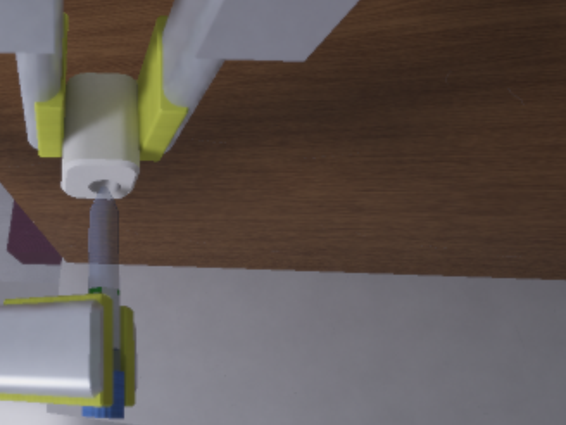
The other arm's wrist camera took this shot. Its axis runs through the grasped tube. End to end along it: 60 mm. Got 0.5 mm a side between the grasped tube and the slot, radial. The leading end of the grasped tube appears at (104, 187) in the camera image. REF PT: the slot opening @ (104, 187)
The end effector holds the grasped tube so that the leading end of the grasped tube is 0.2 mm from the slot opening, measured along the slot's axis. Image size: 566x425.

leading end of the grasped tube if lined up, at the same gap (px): (104, 187)
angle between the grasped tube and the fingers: 90°
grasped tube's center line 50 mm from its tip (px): (103, 374)
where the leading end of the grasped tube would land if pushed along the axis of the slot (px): (104, 187)
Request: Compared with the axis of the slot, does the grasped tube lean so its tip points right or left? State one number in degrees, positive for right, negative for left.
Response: 0
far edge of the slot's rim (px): (104, 193)
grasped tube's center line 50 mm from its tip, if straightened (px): (103, 374)
